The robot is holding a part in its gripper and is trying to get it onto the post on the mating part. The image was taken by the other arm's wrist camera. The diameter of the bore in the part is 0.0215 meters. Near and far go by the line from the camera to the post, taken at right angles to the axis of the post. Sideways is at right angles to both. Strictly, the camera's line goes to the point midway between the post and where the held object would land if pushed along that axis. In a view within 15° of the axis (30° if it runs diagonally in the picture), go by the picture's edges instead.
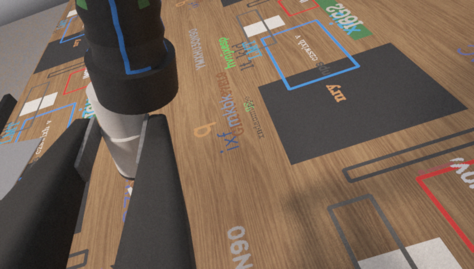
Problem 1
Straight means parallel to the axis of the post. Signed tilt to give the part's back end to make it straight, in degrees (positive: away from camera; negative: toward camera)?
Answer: +2°

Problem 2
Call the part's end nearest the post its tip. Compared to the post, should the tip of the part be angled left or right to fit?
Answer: Right.

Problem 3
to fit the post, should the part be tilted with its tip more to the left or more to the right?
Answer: right

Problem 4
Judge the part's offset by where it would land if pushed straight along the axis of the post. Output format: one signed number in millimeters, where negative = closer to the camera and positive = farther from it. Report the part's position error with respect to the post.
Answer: -14.8

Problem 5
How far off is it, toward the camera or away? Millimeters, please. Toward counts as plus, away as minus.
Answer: +14.8 mm

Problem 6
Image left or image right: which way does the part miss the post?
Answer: Image right
